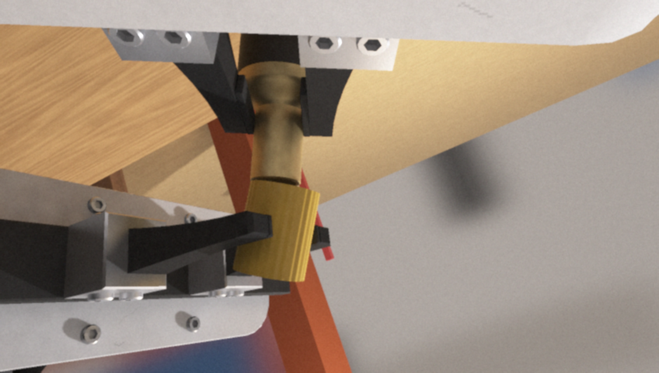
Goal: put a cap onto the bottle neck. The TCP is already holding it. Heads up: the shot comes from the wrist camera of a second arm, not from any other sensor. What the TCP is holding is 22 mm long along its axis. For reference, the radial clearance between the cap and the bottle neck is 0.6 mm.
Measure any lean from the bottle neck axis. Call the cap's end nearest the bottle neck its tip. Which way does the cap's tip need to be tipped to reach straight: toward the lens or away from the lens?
Away from the lens, by 6°.

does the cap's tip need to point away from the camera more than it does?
yes

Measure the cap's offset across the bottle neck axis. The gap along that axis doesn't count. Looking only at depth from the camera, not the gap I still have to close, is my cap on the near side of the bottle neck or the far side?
It's on the near side.

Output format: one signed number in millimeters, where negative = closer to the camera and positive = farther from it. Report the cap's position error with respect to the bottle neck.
-2.0

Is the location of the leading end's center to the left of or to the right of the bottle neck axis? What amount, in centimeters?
Right, 0.27 cm

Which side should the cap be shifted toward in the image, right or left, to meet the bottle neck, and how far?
Left, 2.7 mm

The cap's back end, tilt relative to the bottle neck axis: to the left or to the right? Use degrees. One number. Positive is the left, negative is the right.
+7

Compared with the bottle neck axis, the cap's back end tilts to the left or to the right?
Left
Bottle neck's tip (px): (275, 182)
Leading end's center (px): (285, 187)
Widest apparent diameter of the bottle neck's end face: 51 px
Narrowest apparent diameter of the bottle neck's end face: 10 px
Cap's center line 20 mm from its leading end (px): (270, 265)
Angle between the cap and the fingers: 70 degrees
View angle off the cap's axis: 84 degrees
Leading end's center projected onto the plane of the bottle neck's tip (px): (285, 181)
